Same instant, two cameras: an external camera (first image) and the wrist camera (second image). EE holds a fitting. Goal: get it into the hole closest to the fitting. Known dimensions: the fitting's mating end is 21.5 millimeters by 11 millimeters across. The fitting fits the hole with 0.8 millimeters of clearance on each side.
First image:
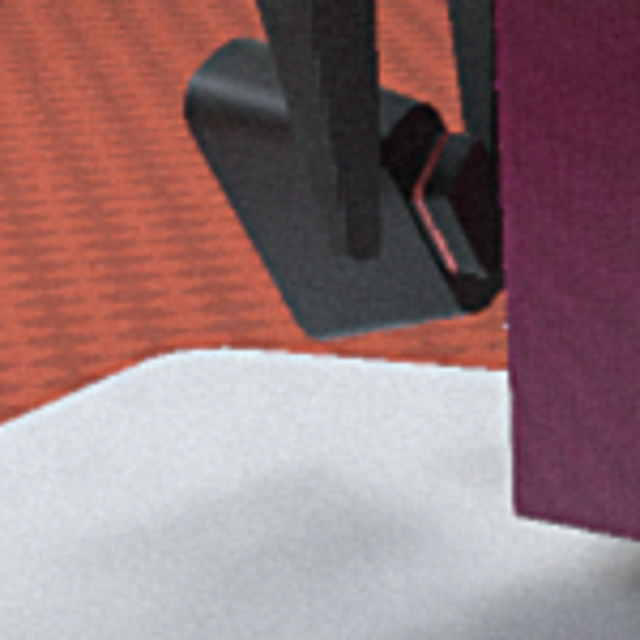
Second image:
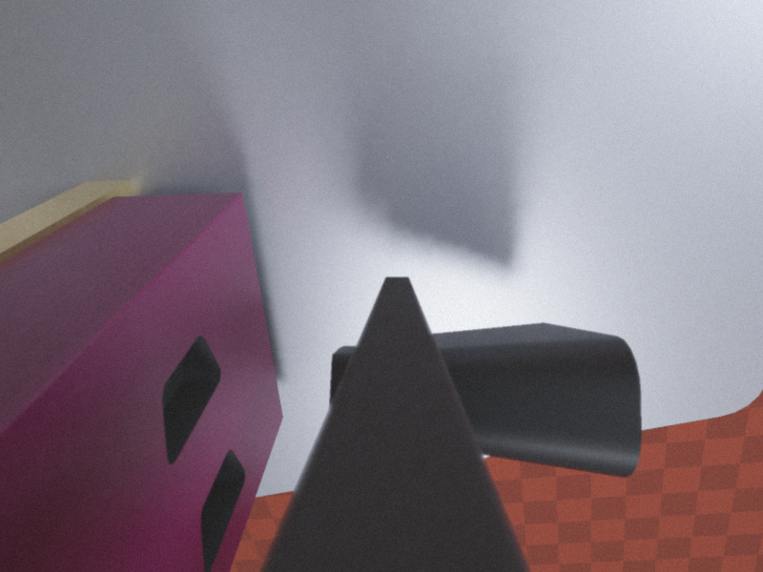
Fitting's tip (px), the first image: (487, 214)
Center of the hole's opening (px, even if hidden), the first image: (604, 197)
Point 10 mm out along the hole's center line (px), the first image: (547, 189)
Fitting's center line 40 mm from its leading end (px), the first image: (288, 191)
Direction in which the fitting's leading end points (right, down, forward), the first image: [0.84, 0.09, -0.53]
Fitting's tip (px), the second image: (336, 380)
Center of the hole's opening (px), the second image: (191, 389)
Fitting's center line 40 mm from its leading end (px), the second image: (568, 382)
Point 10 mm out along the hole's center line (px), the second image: (249, 389)
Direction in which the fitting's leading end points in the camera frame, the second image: [-1.00, -0.01, 0.03]
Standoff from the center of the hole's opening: 23 mm
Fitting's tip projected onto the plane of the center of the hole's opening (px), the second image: (206, 380)
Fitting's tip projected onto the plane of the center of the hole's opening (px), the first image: (616, 233)
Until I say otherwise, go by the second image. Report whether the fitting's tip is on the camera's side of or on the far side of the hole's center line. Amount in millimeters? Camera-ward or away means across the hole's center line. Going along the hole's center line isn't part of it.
Far side, 6 mm
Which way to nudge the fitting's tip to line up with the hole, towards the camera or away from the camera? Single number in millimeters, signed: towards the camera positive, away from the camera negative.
6
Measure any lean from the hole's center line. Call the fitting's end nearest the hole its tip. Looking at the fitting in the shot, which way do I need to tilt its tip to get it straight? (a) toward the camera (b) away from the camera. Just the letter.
b
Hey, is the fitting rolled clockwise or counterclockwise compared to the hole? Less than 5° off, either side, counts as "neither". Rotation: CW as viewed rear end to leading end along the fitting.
Clockwise
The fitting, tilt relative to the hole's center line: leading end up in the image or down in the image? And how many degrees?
Up, 1°
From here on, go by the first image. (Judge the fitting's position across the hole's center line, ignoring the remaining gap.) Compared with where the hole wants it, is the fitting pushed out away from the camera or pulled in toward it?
Pushed out
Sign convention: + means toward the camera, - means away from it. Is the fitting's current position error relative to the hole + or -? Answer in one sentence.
The error is -.
